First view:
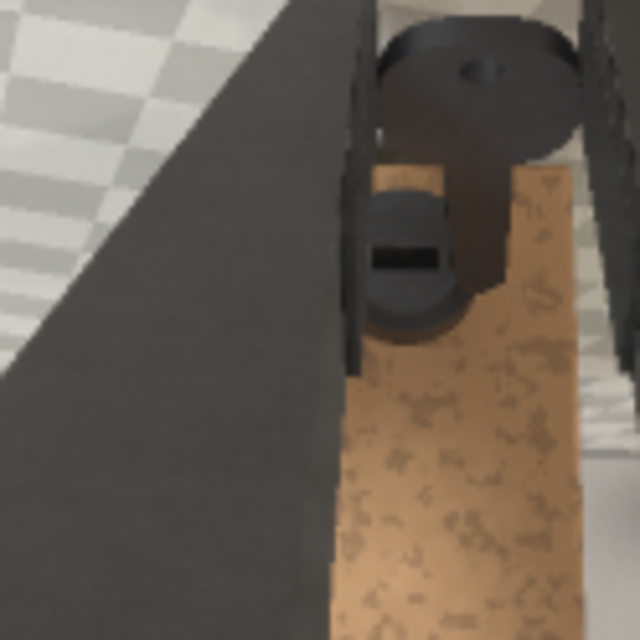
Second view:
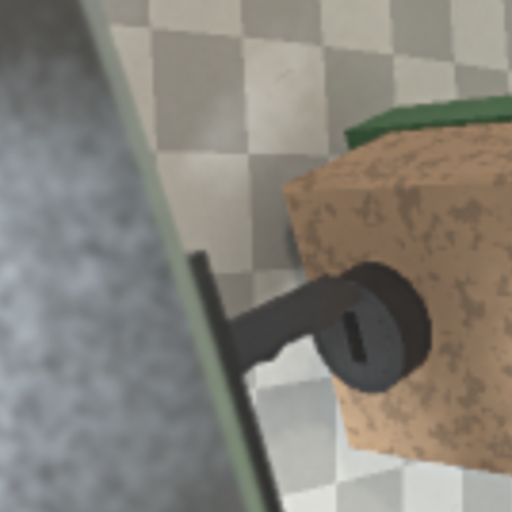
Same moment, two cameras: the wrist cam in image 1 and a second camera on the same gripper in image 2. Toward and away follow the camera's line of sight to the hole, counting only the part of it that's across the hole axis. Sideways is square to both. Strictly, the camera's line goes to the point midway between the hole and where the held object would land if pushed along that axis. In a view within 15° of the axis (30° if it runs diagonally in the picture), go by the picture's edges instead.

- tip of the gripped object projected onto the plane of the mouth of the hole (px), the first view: (471, 289)
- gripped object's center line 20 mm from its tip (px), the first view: (475, 191)
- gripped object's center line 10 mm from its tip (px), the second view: (297, 319)

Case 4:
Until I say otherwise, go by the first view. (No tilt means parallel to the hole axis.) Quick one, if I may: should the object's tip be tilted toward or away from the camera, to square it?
Away

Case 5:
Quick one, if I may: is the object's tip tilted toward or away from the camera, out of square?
Toward

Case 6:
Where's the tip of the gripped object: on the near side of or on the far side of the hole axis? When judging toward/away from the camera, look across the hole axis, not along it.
near side

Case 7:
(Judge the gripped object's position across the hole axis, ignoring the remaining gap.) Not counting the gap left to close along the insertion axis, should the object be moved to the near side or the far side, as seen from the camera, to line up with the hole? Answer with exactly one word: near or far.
far
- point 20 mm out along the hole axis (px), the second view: (261, 397)
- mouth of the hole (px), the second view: (354, 337)
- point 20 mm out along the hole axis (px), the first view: (404, 202)
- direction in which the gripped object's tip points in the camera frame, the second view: [0.88, -0.40, 0.25]
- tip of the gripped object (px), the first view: (472, 285)
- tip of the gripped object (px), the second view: (354, 291)
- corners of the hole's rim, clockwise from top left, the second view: (340, 311), (355, 312), (368, 363), (353, 362)
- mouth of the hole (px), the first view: (404, 258)
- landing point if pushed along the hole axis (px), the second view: (361, 287)

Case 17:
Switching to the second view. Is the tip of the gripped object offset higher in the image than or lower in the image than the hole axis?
higher

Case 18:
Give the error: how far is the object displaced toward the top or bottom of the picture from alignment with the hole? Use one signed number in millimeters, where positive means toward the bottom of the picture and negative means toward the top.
-6 mm
